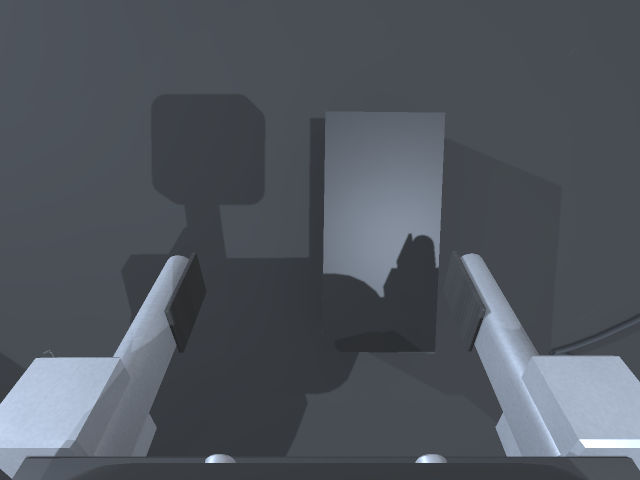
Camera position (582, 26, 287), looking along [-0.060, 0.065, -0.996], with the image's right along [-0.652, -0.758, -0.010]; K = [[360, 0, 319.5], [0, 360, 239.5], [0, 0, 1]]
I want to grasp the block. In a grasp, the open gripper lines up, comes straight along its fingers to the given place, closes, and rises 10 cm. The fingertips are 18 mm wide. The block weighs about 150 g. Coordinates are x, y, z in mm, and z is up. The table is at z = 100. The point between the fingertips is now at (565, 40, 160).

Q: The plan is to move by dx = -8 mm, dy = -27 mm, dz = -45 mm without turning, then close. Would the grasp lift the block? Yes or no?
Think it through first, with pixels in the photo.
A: Open fingertips: (286, 232) and (469, 231)
Their height above the table: 15 mm
Way in: clear.
The fingers overlap it by 24 mm from their tips.
Width at the pads: 50 mm
Once gripped, the pads press on it head-on.
Weight: about 150 g
Center of mass: (376, 233)
The pads can hold that.
Answer: Yes
